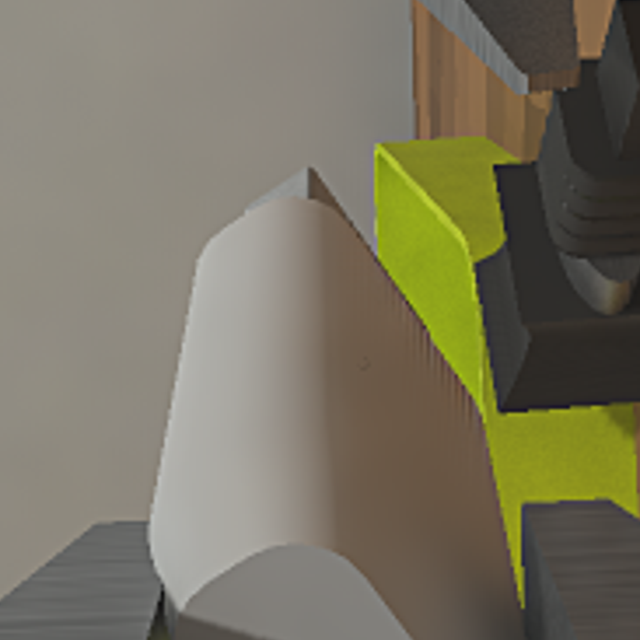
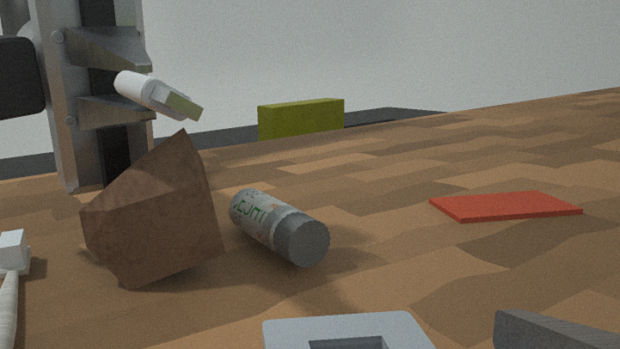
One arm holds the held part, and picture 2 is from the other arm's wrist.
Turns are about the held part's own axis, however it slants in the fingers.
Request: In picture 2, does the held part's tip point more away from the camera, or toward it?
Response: Toward
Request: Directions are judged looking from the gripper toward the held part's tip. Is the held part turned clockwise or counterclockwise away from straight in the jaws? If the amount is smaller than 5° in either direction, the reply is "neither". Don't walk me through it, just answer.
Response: Counterclockwise
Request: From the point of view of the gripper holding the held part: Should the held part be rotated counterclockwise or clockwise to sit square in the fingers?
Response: Clockwise
